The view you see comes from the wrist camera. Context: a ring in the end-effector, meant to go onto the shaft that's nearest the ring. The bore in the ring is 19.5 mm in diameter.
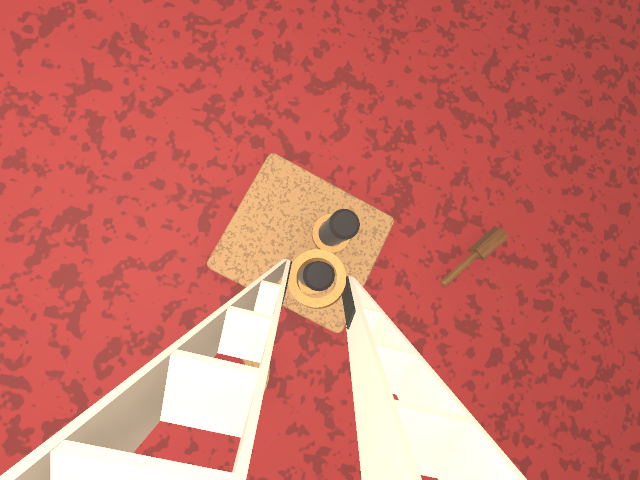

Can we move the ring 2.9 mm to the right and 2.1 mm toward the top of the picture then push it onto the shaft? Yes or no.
No. Swing the ring's rear end 12° to the right and 14° toward the bottom of the picture, pivoting on its leading end. Then make that move, and slide it straight on.
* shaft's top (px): x=319, y=275
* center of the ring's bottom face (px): x=317, y=280
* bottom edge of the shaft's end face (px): x=319, y=287
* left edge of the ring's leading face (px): x=289, y=281
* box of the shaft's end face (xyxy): [306, 262, 331, 287]
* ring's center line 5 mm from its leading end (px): x=316, y=277
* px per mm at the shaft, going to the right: 1.8
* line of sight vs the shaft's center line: 8°
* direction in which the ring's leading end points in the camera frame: [0.10, 0.35, 0.93]

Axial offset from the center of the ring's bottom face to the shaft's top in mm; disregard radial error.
Unclear from nearly end-on: probably 5 to 23 mm. A look from the side would help.
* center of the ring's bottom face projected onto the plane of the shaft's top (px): x=314, y=278
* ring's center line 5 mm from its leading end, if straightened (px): x=319, y=280
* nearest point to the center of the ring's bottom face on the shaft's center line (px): x=323, y=275
